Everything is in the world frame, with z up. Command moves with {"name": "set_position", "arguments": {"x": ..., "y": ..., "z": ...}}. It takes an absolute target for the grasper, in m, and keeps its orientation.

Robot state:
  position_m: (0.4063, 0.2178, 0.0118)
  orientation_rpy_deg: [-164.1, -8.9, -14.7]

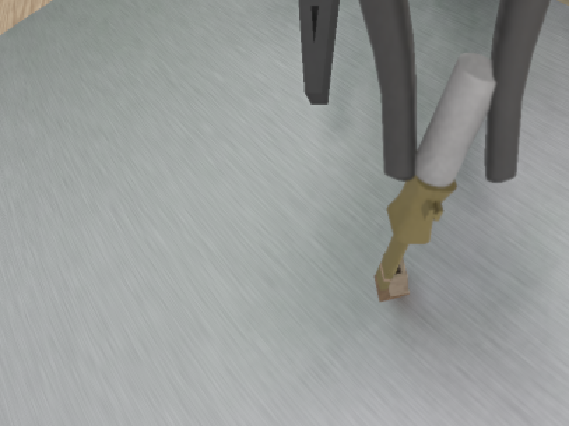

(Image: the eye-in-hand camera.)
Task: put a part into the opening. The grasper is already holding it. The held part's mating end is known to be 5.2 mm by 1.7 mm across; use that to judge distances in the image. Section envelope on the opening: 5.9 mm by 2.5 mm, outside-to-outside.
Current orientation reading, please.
[-164.1, -8.9, -14.7]
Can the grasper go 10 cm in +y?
{"name": "set_position", "arguments": {"x": 0.4063, "y": 0.3178, "z": 0.0118}}
